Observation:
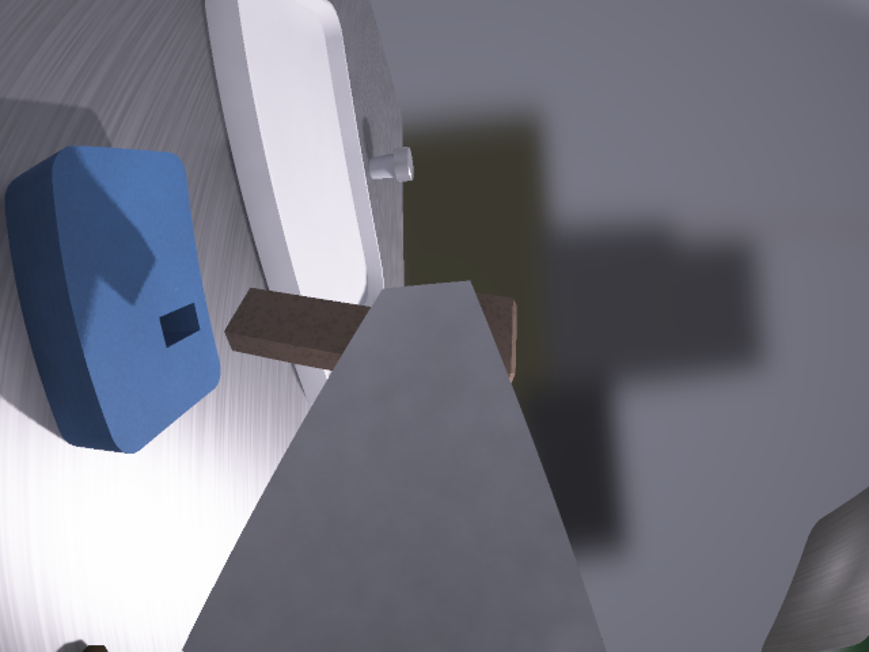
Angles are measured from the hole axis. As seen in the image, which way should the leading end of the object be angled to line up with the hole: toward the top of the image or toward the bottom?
bottom
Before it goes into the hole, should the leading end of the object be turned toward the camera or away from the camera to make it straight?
away
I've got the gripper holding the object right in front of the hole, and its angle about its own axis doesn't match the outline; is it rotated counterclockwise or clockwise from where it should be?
It's rotated 31.1° counterclockwise from where it should be.
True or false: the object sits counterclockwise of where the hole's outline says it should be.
True.
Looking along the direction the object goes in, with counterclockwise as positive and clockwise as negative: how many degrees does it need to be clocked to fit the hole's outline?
-31.1°
